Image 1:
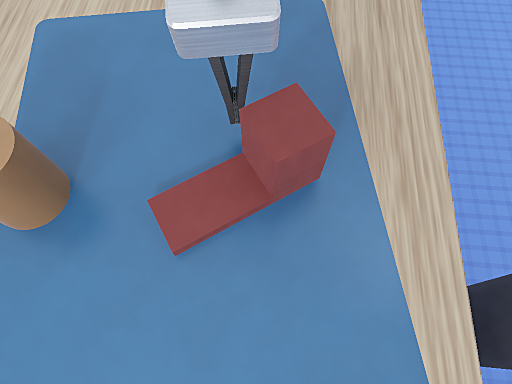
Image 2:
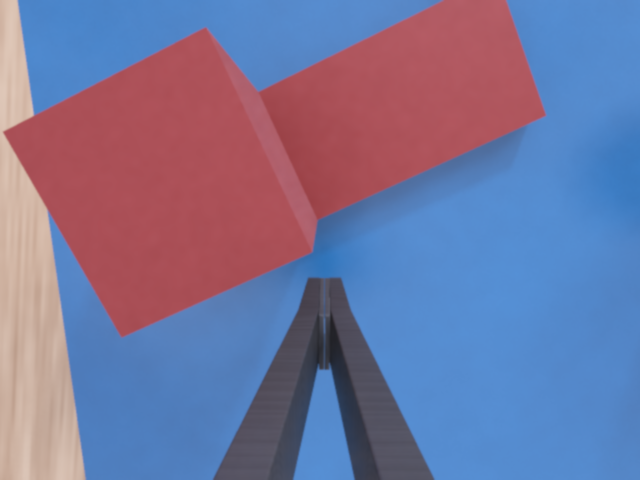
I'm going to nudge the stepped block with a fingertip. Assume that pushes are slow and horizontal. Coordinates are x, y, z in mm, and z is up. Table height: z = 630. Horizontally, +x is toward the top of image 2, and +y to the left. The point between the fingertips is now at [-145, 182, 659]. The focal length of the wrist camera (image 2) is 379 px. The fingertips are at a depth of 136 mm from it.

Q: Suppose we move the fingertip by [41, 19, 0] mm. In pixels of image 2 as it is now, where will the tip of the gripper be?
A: [270, 187]

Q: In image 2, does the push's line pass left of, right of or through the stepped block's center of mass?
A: Through it

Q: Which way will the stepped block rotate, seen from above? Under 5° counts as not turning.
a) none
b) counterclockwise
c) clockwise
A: a

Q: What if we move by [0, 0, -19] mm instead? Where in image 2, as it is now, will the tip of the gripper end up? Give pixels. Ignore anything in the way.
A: [324, 286]

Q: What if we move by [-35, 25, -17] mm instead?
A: [265, 368]
